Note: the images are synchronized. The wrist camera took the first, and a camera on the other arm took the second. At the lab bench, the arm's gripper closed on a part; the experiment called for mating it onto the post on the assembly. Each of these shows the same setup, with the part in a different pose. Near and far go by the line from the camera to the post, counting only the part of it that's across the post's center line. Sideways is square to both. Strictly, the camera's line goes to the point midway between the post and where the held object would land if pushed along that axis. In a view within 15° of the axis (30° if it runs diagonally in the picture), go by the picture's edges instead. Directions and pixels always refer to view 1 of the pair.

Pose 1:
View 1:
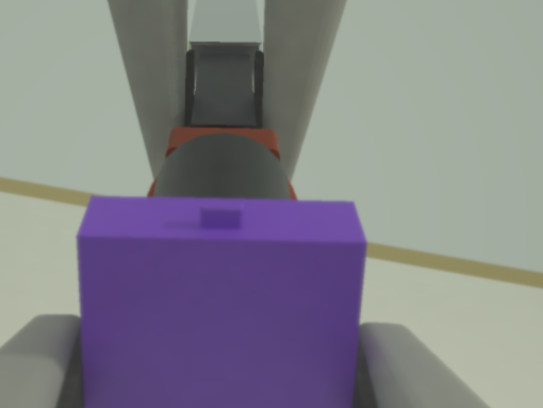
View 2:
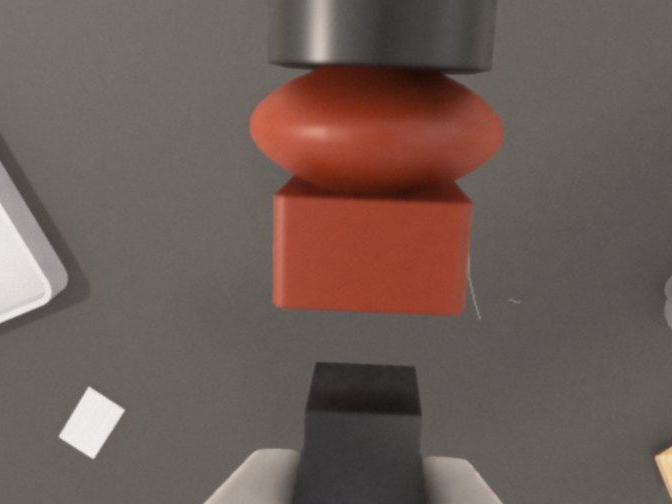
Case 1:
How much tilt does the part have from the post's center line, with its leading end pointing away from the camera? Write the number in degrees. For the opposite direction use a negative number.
0
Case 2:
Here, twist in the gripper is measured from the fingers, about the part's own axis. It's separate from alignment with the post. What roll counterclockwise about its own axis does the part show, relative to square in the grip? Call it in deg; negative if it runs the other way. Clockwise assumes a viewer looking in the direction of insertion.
0
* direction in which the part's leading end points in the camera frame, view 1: [0.05, -0.40, 0.91]

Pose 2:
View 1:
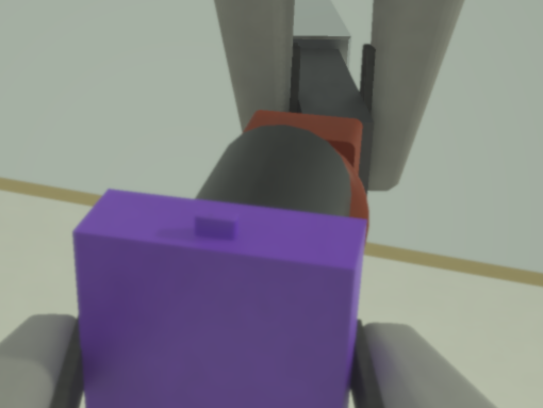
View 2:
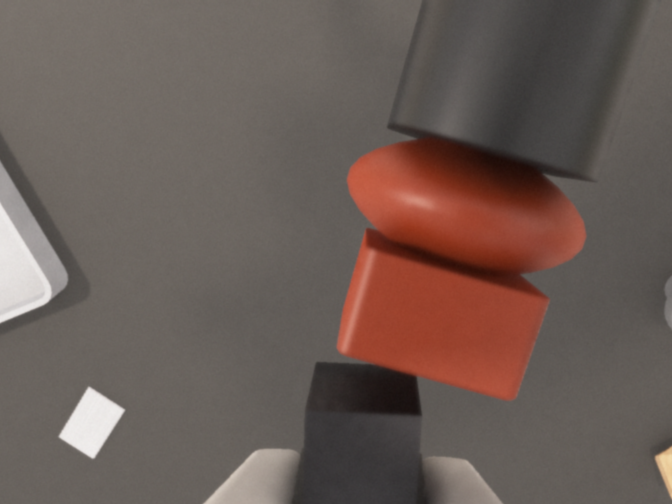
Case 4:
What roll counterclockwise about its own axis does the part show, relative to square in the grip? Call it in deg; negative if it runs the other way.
0
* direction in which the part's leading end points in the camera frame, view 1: [0.28, -0.44, 0.85]

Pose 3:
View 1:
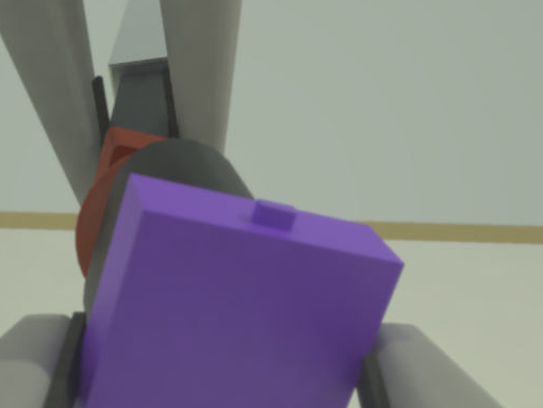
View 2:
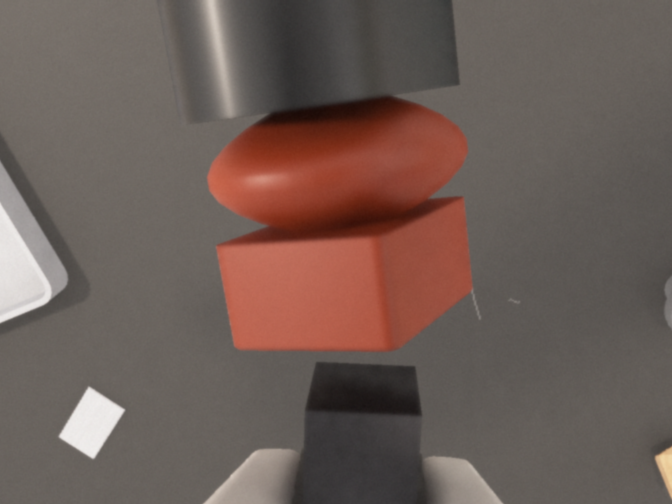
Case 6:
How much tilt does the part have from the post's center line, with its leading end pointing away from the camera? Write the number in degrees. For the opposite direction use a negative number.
2
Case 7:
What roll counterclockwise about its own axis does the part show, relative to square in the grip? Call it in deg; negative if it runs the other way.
-16
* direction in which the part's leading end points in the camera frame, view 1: [-0.17, -0.38, 0.91]

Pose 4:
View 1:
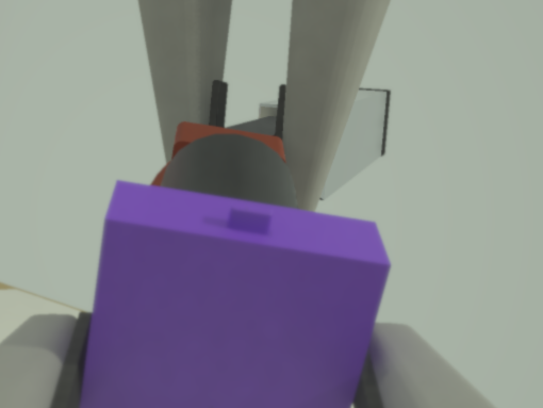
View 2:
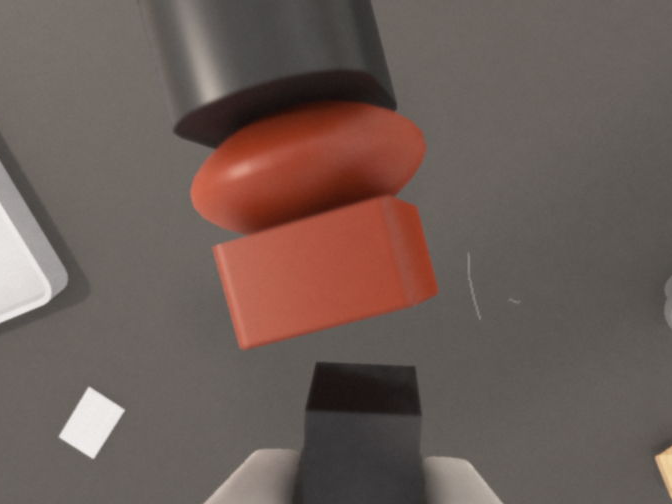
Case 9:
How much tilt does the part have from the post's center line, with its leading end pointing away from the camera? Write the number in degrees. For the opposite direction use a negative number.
10
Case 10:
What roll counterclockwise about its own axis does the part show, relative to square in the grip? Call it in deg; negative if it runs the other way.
-9
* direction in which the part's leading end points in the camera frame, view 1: [0.05, -0.40, 0.91]
